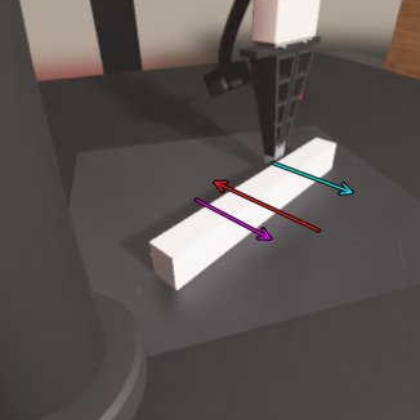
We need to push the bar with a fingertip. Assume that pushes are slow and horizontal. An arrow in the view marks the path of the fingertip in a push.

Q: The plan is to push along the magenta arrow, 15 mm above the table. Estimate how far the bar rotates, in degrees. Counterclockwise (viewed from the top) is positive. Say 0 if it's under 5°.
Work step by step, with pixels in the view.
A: The push goes from (196, 199) to (269, 238).
In the view, it goes mostly right.
The center of mass is at (263, 196).
The push's line passes below the center of mass.
Pushing right, below the center of mass, turns it counterclockwise.
Answer: 27
